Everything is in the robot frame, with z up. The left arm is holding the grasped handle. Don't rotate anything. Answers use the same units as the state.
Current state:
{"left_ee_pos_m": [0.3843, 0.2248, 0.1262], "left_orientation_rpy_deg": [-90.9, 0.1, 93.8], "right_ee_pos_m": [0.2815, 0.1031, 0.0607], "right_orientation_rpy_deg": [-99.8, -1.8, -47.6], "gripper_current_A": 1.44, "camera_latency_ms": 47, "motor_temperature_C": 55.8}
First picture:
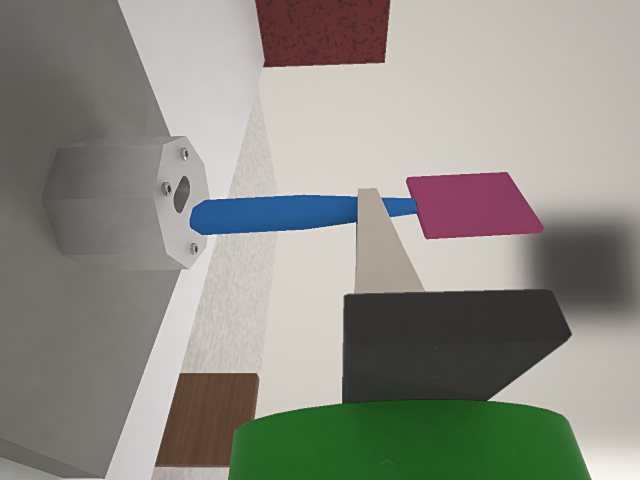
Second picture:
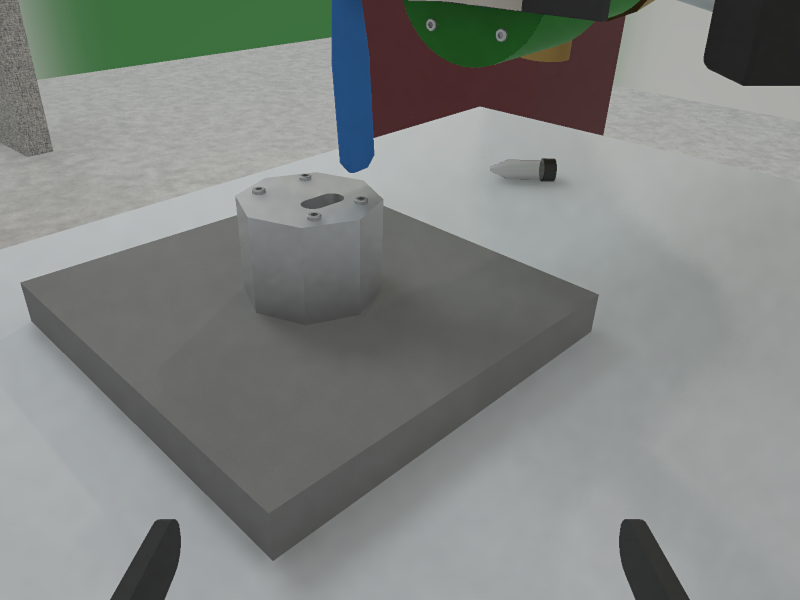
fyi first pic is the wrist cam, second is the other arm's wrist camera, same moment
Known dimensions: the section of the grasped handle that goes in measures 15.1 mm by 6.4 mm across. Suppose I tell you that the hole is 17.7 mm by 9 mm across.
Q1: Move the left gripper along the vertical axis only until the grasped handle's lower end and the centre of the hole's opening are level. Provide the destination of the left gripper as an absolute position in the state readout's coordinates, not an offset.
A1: [0.3843, 0.2248, 0.1172]
